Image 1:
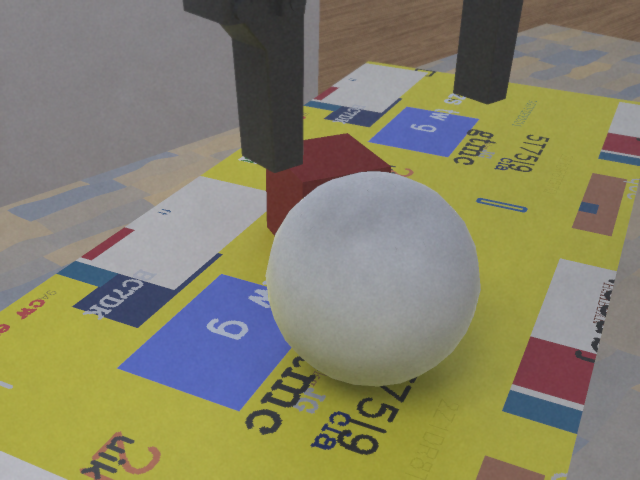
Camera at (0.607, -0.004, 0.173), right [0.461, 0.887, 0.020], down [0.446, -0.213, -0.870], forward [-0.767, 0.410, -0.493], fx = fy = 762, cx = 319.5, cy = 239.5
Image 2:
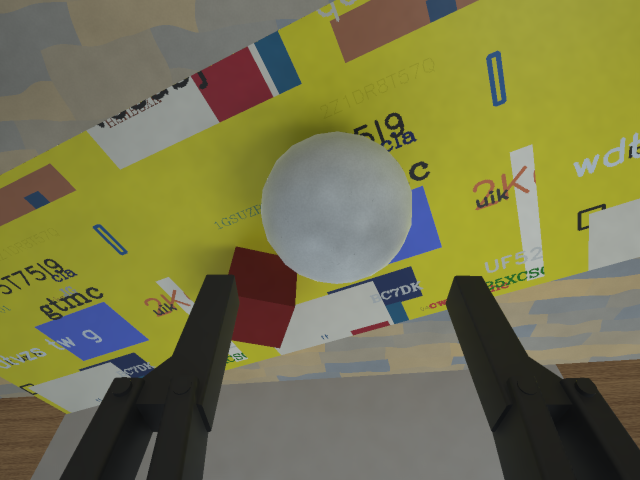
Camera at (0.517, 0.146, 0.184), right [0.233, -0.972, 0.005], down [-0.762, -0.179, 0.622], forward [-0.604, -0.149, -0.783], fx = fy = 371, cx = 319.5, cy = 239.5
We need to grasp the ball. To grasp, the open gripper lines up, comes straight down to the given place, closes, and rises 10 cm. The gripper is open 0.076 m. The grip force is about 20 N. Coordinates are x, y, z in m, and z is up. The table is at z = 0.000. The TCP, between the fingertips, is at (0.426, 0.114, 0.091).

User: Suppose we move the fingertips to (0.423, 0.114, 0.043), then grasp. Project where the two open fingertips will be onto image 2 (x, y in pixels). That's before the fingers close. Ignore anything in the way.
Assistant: (255, 218) and (418, 219)

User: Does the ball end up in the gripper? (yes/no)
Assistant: yes
